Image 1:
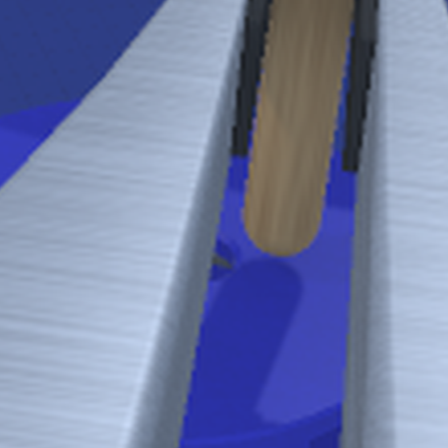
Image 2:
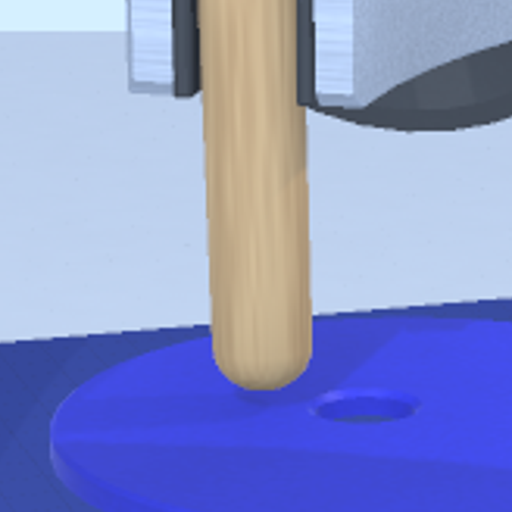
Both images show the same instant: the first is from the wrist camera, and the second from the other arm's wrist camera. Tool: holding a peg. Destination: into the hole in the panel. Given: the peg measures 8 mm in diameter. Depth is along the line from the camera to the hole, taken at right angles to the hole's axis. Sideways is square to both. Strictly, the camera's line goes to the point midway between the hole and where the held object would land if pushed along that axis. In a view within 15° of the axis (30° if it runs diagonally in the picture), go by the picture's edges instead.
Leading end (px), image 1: [277, 248]
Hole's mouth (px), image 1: [195, 252]
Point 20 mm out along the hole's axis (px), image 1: [212, 83]
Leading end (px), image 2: [264, 387]
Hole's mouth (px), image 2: [365, 405]
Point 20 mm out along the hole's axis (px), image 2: [366, 189]
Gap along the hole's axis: 2 mm
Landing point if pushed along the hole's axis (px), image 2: [264, 404]
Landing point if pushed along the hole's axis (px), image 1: [275, 260]
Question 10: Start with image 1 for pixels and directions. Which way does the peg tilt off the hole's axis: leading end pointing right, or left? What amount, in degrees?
Left, 1 degree
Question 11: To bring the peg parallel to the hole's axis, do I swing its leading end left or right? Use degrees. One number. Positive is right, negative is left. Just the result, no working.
1
